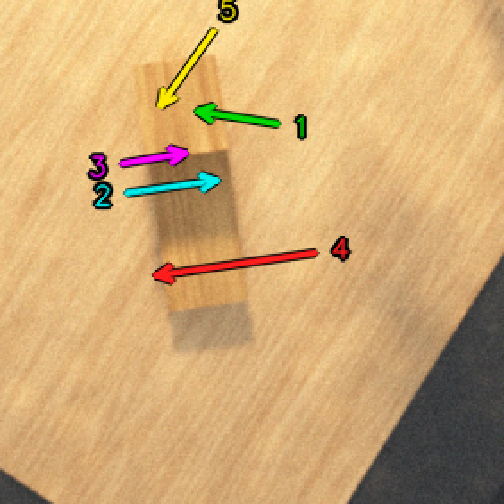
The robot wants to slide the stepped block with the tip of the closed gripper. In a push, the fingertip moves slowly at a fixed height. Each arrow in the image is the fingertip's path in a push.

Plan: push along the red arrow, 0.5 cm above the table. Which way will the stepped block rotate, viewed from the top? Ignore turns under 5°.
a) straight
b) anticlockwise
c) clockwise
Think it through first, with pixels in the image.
The push goes from (314, 252) to (156, 275).
In the image, it goes mostly left.
The center of mass is at (187, 152).
The push's line passes below the center of mass.
Pushing left, below the center of mass, turns it clockwise.
Answer: c
